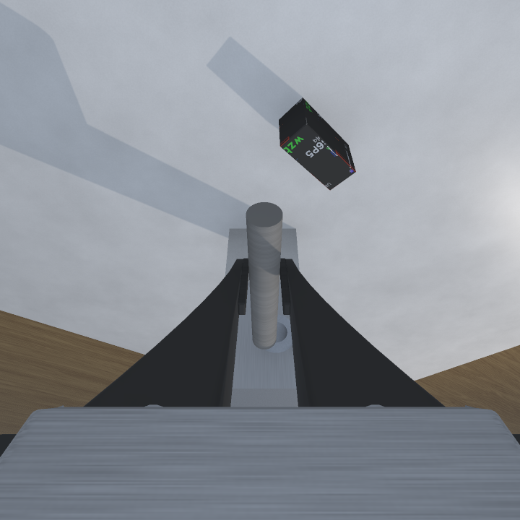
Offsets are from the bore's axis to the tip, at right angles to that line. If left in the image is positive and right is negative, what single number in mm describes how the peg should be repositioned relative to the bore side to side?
-6 mm
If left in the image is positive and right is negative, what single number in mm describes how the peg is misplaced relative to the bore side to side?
+6 mm
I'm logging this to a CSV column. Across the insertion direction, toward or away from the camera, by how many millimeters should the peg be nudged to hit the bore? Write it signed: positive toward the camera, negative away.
-10
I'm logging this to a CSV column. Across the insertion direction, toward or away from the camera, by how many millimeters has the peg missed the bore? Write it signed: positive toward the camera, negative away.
10
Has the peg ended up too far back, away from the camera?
No
